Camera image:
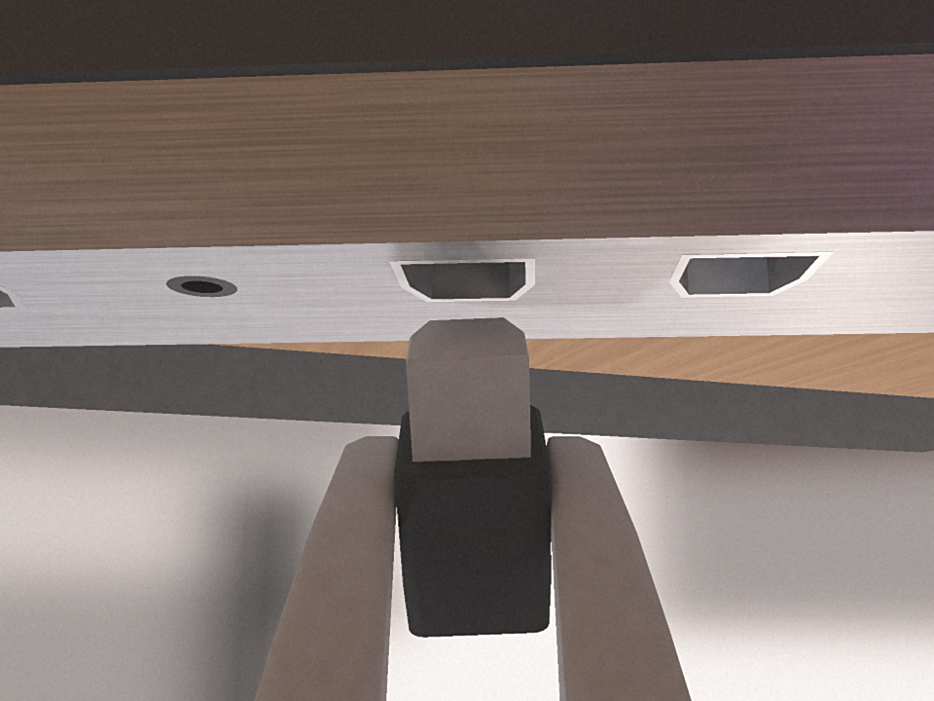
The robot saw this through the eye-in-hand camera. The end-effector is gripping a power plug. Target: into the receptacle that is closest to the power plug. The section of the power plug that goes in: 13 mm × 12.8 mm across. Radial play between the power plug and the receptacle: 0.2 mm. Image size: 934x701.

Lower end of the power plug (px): [467, 336]
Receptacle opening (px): [466, 281]
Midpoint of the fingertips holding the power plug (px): [473, 443]
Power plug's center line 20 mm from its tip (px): [473, 493]
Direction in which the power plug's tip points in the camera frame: [-0.04, -0.93, -0.36]
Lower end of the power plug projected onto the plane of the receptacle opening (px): [467, 281]

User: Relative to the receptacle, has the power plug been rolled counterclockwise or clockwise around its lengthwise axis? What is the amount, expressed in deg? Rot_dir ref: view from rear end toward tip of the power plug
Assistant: 4° clockwise

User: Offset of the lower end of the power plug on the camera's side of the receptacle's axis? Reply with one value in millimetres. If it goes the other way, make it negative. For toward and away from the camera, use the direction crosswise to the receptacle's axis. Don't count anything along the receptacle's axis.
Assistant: 0

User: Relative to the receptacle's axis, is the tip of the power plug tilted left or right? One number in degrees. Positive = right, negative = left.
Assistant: -2

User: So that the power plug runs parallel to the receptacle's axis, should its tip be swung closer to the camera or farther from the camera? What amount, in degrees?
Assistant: 35° farther
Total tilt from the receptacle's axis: 35°
